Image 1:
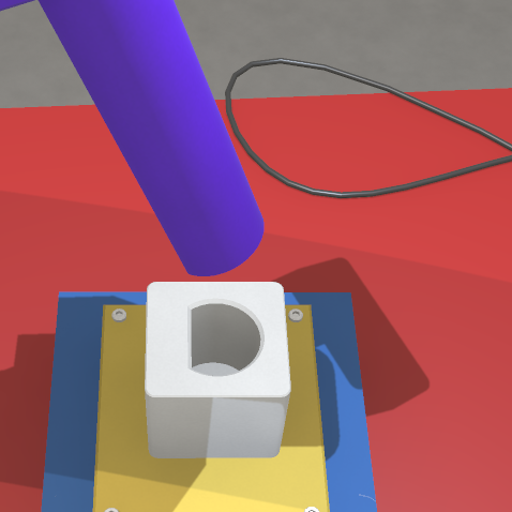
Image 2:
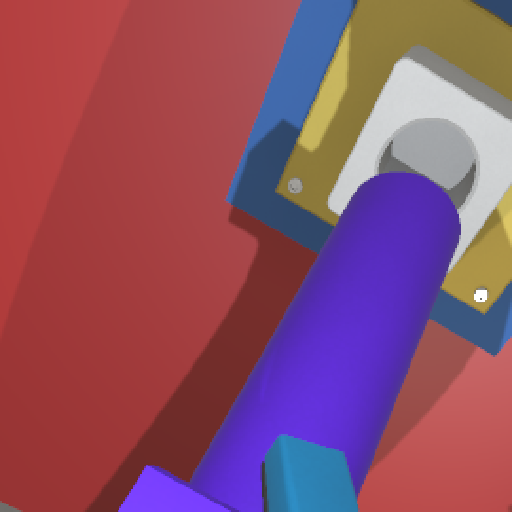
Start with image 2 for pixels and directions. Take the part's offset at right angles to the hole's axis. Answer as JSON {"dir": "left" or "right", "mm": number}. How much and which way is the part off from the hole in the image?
{"dir": "left", "mm": 2}
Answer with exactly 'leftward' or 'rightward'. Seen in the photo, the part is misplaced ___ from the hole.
leftward
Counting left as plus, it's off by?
2 mm
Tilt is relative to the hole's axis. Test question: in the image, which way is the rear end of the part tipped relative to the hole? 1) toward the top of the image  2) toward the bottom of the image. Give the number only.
2
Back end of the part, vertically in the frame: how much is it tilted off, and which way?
17.7°, down
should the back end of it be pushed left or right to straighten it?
right
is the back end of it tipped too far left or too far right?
left
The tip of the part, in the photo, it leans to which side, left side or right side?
right
